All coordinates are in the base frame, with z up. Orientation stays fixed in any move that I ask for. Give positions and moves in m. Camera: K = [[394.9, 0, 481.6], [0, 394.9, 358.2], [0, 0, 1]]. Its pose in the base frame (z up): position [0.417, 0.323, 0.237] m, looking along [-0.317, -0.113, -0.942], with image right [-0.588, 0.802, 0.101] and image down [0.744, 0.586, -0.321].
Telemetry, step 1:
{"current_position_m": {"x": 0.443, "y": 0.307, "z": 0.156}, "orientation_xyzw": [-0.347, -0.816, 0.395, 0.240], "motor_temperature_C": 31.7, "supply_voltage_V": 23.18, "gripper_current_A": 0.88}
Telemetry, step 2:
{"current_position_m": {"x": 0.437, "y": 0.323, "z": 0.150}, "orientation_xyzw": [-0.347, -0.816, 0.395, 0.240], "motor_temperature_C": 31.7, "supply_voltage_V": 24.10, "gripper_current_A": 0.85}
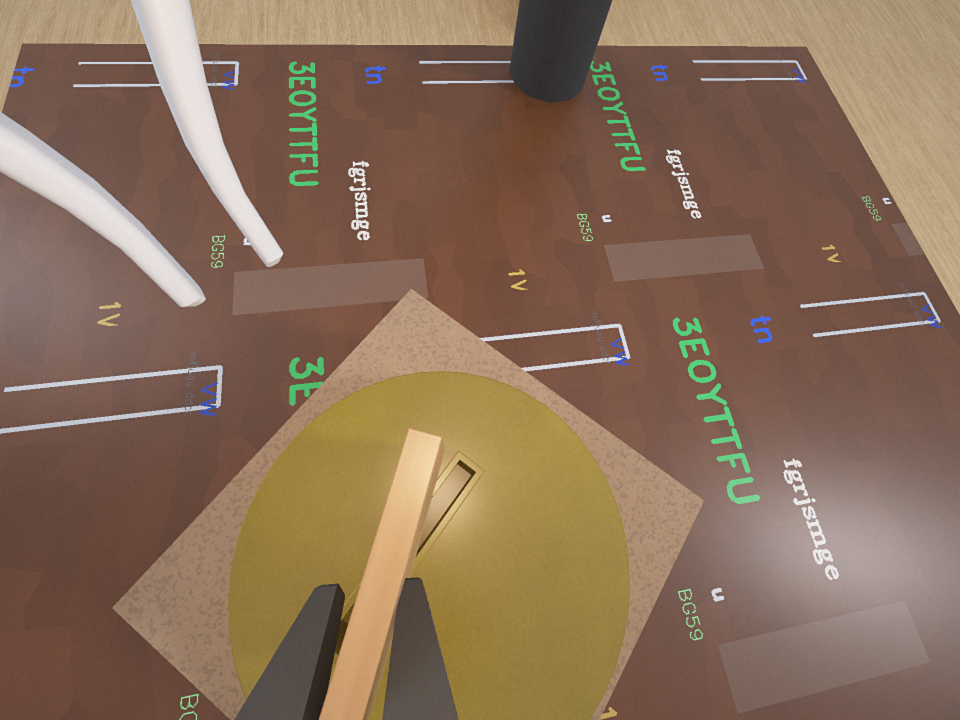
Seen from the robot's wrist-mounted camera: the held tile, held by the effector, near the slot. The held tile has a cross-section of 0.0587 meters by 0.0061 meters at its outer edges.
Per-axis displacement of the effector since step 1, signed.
{"x": -0.006, "y": 0.016, "z": -0.006}
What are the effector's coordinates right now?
{"x": 0.437, "y": 0.323, "z": 0.150}
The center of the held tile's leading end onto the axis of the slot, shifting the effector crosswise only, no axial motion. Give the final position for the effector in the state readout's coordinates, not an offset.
{"x": 0.437, "y": 0.323, "z": 0.150}
